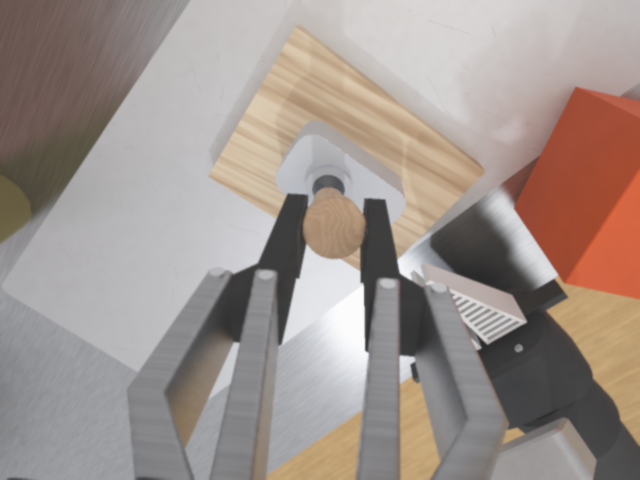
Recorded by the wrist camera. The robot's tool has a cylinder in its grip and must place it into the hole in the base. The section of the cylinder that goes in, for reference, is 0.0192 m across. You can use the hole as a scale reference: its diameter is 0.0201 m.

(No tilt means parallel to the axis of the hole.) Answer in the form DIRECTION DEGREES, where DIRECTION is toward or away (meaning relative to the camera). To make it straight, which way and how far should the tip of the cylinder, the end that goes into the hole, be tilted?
toward 21
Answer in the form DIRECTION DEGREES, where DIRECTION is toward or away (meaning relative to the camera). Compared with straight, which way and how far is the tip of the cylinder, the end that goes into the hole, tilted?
away 21
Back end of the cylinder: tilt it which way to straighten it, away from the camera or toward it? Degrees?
Away from the camera, 21°
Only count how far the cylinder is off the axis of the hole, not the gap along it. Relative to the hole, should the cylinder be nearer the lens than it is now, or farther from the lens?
Nearer
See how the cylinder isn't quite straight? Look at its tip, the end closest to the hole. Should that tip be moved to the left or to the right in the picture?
Right
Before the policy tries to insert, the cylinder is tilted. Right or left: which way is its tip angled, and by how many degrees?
Left, 2 degrees
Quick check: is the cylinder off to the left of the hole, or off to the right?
It's off to the right.
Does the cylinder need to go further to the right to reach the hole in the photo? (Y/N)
N
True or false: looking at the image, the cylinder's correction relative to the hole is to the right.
False
